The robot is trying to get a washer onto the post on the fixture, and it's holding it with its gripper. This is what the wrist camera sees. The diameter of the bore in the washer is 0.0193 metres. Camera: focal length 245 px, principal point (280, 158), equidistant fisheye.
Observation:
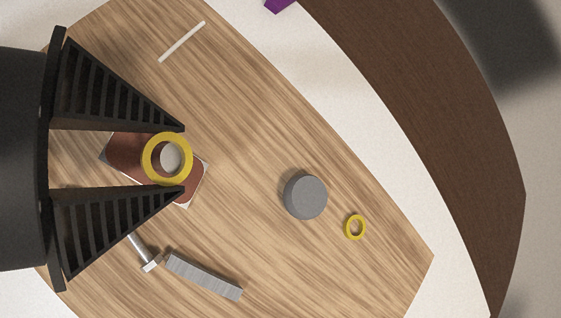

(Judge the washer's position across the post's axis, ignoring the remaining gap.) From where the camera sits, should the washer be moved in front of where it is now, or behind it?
behind
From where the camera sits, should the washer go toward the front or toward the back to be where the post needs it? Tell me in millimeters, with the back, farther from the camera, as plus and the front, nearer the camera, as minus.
+6.5 mm
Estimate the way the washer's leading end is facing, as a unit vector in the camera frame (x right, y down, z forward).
[-0.67, 0.00, 0.74]
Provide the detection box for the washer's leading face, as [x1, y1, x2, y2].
[140, 132, 188, 184]
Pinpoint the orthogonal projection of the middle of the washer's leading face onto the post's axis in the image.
(176, 158)
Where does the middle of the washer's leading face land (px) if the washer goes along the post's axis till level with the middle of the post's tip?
(164, 158)
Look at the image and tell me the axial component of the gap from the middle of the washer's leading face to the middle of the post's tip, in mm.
1.2 mm
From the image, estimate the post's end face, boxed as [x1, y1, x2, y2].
[160, 141, 190, 174]
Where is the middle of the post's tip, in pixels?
(175, 158)
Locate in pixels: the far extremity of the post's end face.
(190, 158)
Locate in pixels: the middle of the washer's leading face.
(165, 158)
